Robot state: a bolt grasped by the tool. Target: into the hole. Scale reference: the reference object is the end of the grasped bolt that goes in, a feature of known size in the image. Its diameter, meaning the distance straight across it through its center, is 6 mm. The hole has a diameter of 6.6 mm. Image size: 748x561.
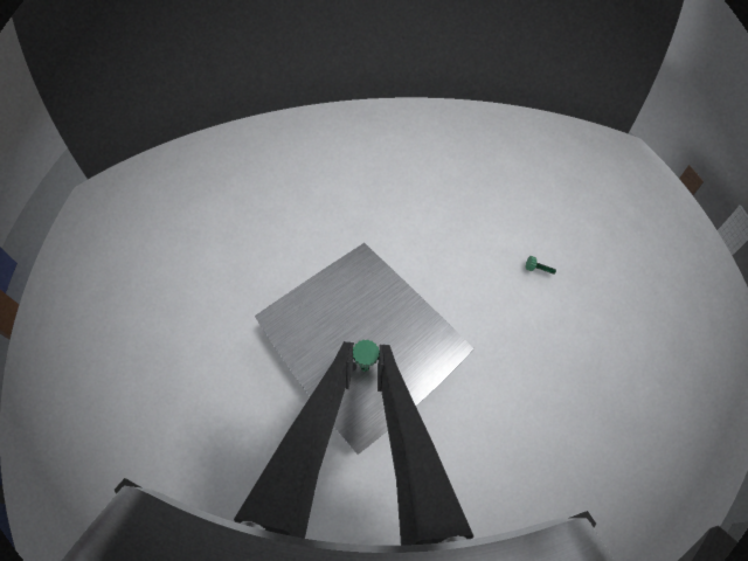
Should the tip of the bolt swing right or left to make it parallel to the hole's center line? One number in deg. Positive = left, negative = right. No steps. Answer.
-1

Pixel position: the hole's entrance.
(351, 366)

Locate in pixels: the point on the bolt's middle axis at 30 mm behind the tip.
(366, 352)

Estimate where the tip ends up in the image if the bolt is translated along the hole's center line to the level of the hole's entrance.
(364, 367)

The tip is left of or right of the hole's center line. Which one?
right

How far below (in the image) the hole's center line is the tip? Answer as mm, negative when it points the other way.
+0.6

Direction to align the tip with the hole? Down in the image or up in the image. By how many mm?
up, 0.6 mm

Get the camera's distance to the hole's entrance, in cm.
17.8 cm

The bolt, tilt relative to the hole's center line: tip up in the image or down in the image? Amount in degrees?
down, 2°

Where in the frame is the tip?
(364, 367)

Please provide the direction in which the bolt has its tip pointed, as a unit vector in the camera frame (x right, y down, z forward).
[-0.05, 0.55, 0.84]

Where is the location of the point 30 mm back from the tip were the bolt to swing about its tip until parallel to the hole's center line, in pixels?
(364, 354)
